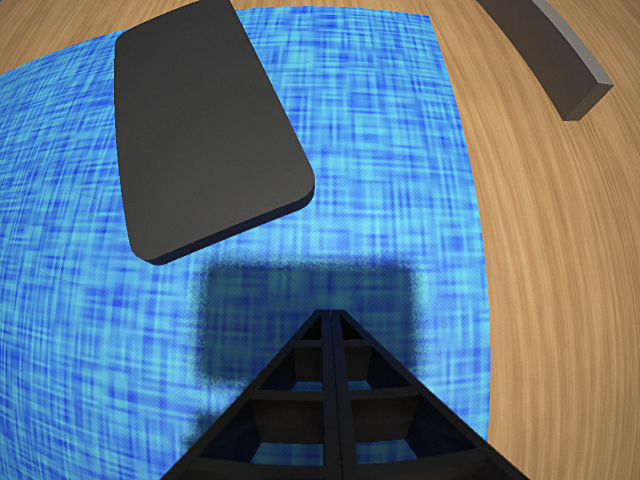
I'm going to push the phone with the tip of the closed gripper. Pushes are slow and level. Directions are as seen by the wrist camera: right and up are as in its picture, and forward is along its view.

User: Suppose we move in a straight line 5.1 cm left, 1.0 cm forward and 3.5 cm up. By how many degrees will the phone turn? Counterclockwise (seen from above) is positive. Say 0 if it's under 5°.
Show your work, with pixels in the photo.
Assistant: The push goes from (329, 321) to (176, 207).
In the photo, it goes mostly left.
The center of mass is at (186, 90).
The push's line passes below the center of mass.
Pushing left, below the center of mass, turns it clockwise.
Answer: -10

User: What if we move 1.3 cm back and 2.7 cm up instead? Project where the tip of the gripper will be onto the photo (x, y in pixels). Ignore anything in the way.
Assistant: (331, 226)

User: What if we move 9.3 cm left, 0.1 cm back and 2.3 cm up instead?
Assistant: (67, 241)
